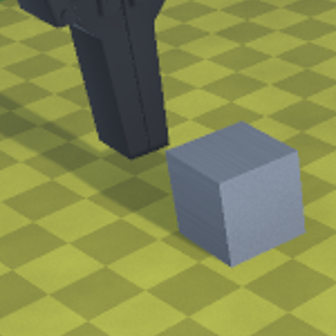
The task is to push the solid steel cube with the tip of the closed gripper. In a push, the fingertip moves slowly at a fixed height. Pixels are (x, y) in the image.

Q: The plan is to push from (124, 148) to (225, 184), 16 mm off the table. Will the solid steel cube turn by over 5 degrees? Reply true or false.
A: false
